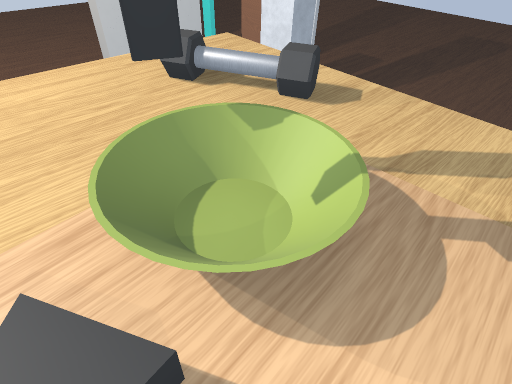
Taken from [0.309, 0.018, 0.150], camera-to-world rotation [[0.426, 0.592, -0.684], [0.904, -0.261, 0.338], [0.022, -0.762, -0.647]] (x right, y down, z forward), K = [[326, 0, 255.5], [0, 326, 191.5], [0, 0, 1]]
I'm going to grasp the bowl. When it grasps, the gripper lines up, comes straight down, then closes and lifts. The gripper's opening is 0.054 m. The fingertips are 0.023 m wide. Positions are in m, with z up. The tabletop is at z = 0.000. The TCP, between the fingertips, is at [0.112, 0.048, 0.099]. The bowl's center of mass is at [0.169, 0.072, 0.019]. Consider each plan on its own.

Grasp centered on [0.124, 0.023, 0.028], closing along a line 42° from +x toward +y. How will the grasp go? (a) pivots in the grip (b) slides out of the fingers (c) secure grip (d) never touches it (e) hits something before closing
a

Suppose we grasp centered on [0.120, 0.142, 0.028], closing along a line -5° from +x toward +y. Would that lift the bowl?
No.
